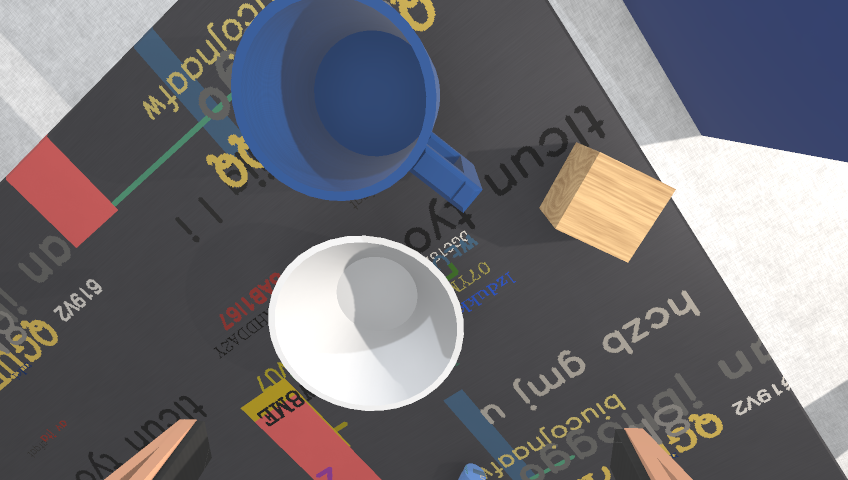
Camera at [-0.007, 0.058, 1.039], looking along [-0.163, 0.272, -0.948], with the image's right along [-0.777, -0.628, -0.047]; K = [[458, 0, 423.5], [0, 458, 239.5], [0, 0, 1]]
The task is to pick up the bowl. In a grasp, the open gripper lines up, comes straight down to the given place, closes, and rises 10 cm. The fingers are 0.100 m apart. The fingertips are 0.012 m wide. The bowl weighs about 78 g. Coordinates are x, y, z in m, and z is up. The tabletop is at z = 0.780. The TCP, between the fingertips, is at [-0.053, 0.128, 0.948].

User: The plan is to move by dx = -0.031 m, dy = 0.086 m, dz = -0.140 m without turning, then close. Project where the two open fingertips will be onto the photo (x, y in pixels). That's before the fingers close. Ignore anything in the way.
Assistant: [295, 384] and [460, 387]

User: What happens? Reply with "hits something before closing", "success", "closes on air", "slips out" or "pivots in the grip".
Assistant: slips out

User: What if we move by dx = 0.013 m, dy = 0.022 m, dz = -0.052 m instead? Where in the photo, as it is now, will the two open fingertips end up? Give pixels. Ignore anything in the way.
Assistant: [219, 355] and [492, 358]

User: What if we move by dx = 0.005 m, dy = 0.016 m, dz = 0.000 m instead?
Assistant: [161, 464] and [549, 474]

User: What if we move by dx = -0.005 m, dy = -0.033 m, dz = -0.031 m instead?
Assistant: [328, 303] and [671, 306]
